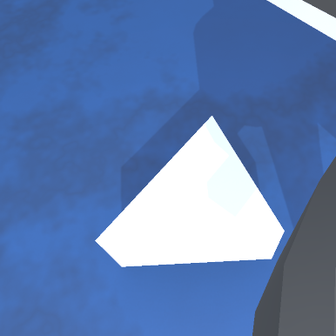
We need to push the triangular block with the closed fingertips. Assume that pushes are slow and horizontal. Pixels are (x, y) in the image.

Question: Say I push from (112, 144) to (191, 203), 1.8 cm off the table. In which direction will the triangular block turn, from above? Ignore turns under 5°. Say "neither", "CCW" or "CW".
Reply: neither
